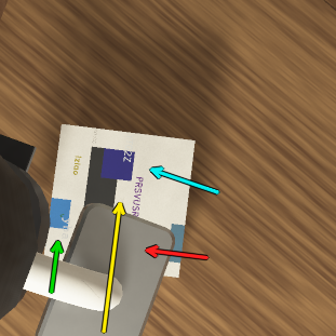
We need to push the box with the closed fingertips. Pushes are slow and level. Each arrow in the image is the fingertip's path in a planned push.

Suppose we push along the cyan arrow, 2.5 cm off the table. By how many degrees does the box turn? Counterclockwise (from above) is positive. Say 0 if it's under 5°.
19

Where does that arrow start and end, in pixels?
From (217, 192) to (152, 169)
